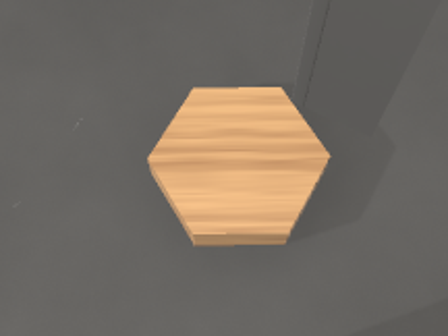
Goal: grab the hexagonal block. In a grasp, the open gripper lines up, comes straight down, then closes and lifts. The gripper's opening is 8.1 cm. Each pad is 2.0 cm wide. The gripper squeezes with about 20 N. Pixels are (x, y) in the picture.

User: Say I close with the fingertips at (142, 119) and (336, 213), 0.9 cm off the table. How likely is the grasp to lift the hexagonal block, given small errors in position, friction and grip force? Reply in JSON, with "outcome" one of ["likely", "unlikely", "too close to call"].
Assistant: {"outcome": "likely"}
